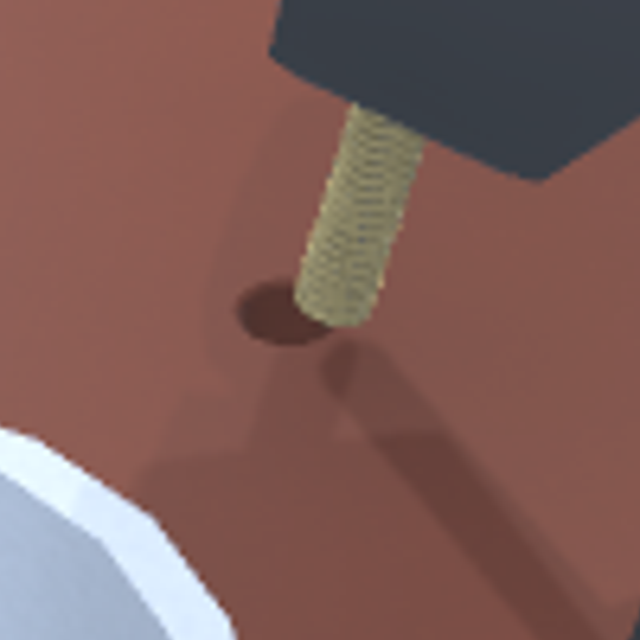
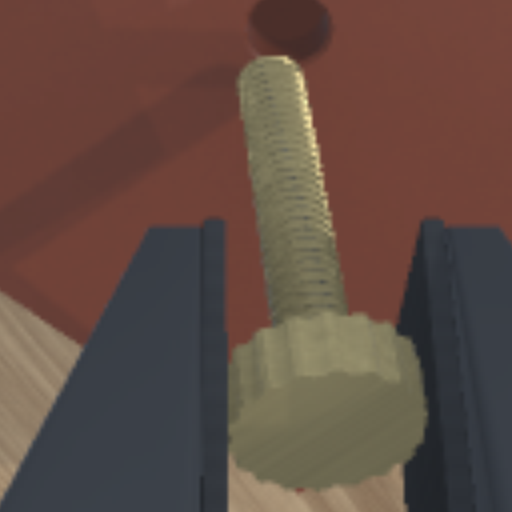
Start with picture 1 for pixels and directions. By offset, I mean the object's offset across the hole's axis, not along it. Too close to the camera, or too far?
Too close.

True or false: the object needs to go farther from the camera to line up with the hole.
True

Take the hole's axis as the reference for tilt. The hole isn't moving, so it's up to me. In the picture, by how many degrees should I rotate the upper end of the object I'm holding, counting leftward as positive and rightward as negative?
11°

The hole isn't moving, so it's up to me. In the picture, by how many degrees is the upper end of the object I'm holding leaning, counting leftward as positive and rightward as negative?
-11°

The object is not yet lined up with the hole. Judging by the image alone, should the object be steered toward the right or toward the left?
Toward the left

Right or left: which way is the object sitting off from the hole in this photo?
right

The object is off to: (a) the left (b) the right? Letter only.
b

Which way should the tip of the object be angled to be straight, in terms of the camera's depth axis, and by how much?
Away from the camera, 3°
